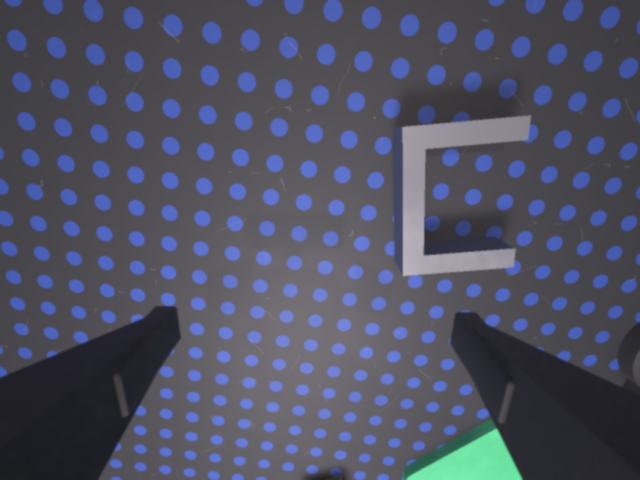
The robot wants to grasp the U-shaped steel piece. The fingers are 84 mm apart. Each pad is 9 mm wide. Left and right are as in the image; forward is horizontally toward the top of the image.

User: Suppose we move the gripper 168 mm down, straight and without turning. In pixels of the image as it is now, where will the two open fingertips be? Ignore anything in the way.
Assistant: [267, 207] and [369, 209]

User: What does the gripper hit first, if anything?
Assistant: Nothing

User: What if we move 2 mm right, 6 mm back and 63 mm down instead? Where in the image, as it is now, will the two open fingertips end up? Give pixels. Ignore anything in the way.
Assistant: [238, 262] and [404, 266]

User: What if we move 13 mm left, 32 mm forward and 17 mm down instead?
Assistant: [148, 208] and [405, 213]

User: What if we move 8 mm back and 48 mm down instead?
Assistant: [226, 279] and [408, 283]

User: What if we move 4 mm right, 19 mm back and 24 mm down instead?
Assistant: [221, 331] and [431, 335]

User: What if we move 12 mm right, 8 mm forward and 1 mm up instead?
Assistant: [214, 300] and [496, 306]

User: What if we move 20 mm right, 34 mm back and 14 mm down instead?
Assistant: [259, 378] and [477, 382]

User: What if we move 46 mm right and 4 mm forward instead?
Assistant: [329, 312] and [604, 317]
